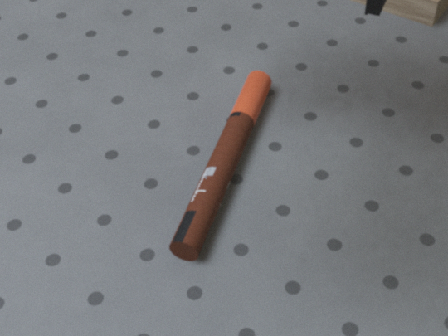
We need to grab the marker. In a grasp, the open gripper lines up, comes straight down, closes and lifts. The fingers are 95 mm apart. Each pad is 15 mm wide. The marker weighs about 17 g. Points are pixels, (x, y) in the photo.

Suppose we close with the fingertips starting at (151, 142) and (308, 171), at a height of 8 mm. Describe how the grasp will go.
It's held firmly, and lifts cleanly.
